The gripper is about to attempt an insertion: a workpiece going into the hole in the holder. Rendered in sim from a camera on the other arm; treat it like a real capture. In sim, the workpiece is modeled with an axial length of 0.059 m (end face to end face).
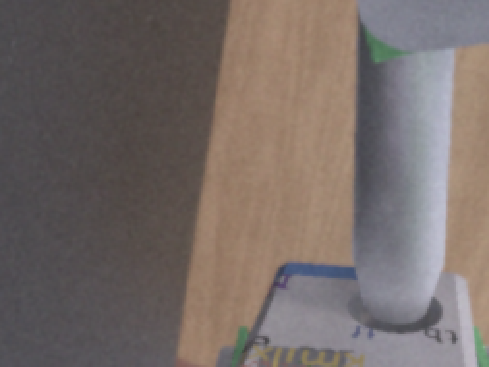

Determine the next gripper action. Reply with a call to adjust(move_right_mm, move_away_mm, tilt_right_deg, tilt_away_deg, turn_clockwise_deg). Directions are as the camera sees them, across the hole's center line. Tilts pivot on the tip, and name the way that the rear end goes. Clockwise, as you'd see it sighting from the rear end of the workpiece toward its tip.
adjust(-0.1, 0.0, 0, 0, 0)
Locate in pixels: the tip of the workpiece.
(395, 306)
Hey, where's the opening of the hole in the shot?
(394, 307)
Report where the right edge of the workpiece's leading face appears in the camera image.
(427, 308)
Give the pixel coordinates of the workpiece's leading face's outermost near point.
(395, 323)
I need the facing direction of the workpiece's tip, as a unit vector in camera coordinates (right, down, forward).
[-0.01, 0.98, 0.22]
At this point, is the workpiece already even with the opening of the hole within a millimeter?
yes
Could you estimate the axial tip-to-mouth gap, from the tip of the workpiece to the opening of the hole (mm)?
0.2
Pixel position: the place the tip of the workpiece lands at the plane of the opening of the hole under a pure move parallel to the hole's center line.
(395, 307)
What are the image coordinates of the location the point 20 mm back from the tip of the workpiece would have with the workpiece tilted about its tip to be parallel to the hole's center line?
(400, 185)
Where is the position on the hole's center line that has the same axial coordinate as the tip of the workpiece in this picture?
(394, 306)
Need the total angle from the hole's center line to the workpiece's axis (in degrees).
0
